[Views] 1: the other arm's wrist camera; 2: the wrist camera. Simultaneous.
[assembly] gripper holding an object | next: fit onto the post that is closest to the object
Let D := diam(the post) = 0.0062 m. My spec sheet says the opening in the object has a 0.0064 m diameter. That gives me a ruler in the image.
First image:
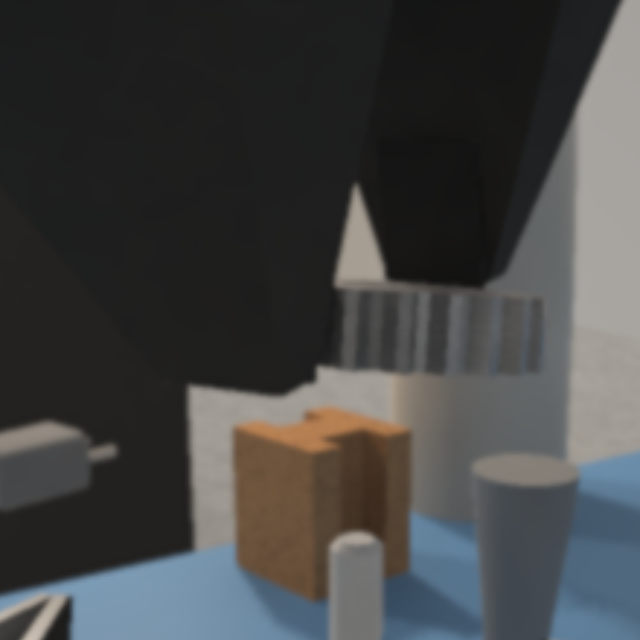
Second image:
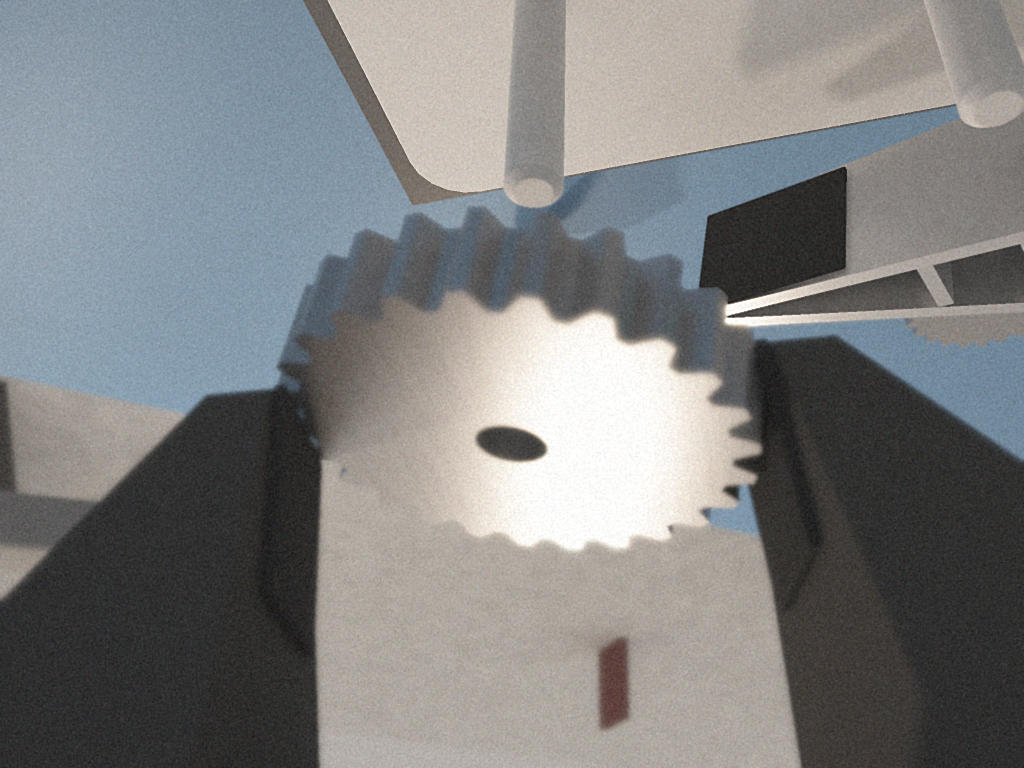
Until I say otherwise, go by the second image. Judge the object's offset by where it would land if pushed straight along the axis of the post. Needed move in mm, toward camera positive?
-0.7 mm
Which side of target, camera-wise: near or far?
Near.
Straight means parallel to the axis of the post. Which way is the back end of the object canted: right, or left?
It's canted left.
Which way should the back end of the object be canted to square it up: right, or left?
It should be canted right.
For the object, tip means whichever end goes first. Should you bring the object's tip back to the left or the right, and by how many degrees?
The left, 7°
